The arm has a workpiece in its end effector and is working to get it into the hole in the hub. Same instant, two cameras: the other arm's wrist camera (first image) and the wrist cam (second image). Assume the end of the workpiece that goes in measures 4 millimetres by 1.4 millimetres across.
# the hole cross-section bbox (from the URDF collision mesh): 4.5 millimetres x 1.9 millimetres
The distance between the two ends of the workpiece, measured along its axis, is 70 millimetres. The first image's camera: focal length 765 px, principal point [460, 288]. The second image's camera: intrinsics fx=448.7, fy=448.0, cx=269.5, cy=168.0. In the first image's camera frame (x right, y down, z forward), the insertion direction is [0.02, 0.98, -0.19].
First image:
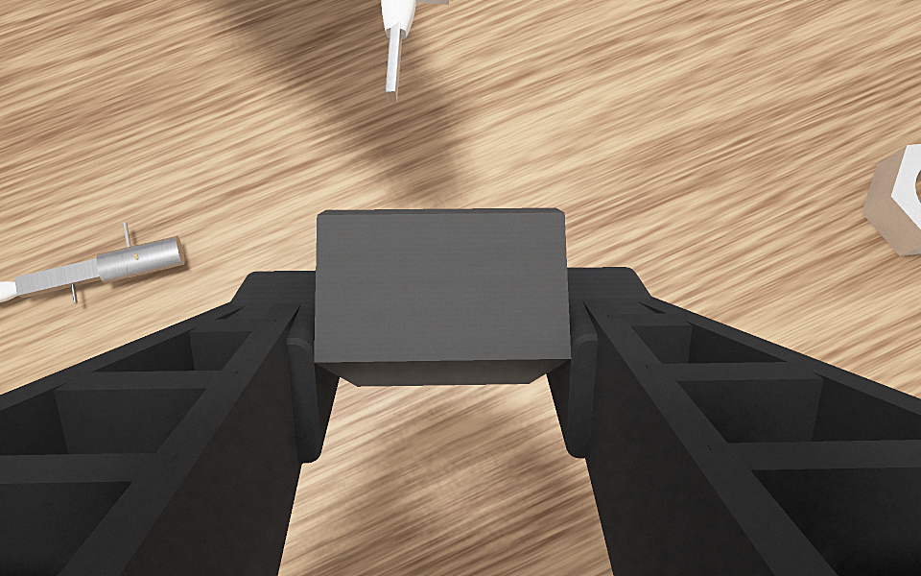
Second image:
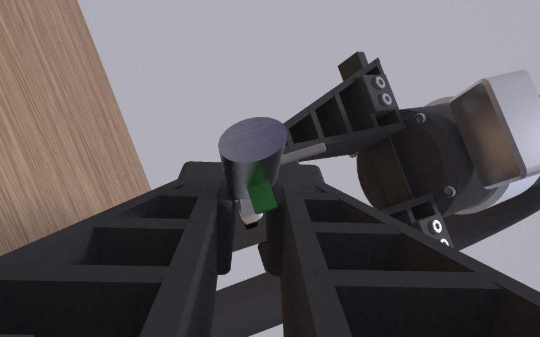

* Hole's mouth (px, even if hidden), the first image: [391, 256]
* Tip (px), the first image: [391, 96]
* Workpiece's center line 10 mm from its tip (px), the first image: [396, 29]
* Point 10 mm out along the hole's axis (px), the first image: [391, 184]
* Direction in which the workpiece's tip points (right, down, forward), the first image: [-0.06, 0.98, -0.16]
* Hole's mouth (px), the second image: [251, 225]
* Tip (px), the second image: [250, 220]
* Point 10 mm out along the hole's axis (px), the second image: [251, 223]
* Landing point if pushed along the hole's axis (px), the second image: [250, 225]
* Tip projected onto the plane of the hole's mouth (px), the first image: [391, 257]

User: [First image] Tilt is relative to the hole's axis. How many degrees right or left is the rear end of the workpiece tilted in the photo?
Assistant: 4° right.

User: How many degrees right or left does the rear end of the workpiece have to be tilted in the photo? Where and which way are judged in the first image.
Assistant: 4° left.

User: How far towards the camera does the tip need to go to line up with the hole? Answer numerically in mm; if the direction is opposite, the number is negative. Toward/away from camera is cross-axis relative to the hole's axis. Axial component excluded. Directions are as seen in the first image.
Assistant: +0.2

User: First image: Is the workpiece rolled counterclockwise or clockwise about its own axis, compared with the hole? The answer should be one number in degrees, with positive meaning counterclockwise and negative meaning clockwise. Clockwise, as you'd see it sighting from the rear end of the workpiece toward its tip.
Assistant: 0

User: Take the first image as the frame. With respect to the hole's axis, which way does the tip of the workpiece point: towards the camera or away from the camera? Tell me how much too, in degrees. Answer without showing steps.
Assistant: Away, 2°
